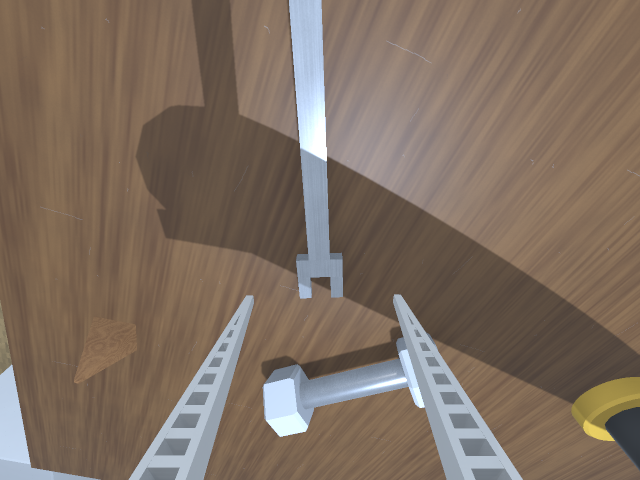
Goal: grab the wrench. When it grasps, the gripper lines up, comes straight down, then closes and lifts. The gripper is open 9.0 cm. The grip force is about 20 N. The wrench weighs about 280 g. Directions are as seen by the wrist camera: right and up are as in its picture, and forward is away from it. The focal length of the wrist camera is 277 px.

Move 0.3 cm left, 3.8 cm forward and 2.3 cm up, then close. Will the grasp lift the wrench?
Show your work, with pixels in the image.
Open fingertips: [261, 259] and [376, 258]
Their height above the table: 0.6 cm
Way in: clear.
The fingers overlap it by 0.3 cm from their tips.
Width at the pads: 3.5 cm
Once gripped, the pads press on it head-on.
Weight: about 280 g
Center of mass: [315, 194], 5.2 cm horizontally from the middle of where it's gripped
The pads can hold that.
Answer: Yes

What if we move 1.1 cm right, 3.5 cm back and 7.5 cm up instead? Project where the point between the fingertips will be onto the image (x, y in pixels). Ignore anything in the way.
[345, 166]

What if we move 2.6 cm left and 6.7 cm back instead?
[260, 334]
